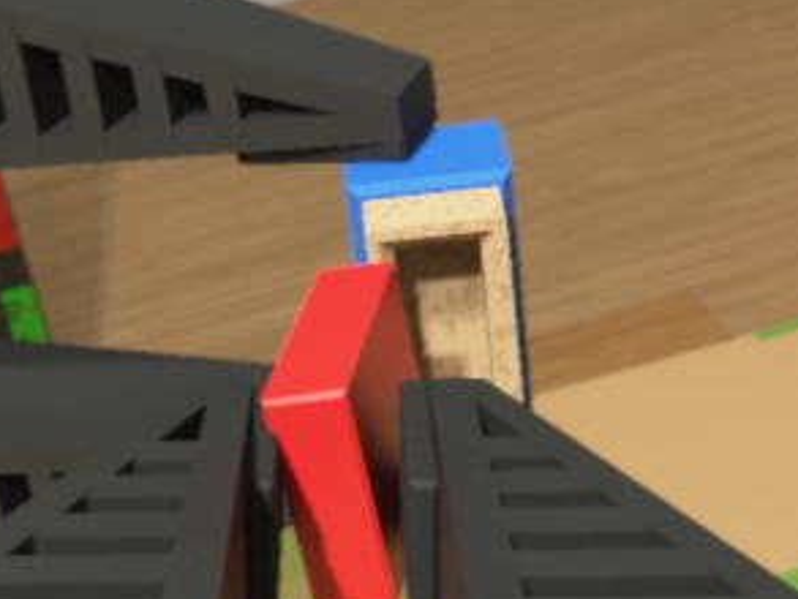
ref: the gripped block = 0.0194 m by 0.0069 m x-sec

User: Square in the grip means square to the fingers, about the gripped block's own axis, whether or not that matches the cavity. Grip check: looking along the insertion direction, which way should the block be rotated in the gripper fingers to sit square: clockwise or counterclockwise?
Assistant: Clockwise

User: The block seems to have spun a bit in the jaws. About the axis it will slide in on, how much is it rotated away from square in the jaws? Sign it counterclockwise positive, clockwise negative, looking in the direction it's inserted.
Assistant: 12°

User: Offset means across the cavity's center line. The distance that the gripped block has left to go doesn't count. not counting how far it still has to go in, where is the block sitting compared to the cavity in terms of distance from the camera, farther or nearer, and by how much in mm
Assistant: nearer, 3.7 mm

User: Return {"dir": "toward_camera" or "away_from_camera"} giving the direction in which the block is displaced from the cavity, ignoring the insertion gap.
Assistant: {"dir": "toward_camera"}

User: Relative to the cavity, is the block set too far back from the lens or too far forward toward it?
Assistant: Too far forward toward the lens, 3.7 mm.

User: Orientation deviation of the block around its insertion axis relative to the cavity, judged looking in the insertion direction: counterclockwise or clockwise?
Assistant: counterclockwise

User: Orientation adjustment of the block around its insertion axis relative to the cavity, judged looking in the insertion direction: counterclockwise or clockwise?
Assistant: clockwise

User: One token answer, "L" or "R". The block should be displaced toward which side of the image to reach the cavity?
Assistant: R

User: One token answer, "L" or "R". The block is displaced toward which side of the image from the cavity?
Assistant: L

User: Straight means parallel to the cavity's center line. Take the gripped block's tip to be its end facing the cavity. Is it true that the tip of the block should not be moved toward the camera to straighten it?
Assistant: No

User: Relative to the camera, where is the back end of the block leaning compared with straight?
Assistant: Toward the camera

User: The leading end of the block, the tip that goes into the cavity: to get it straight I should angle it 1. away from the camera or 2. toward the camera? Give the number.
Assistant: 2

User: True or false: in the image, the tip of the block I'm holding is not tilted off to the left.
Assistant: True
